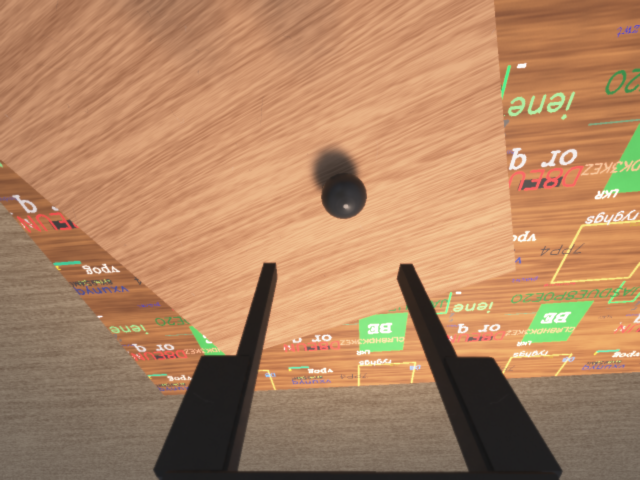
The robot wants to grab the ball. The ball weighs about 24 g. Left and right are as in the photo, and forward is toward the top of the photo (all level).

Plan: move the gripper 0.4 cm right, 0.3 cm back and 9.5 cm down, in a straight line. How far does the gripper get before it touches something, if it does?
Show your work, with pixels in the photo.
Path of the gripper's tip: (337, 270) to (335, 200)
Height above the table: 13.9 cm to 4.4 cm
Nothing is in the way.
Answer: All the way

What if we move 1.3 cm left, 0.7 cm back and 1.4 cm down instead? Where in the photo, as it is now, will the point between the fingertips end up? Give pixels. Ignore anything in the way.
(313, 264)

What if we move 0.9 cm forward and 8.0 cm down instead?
(331, 194)
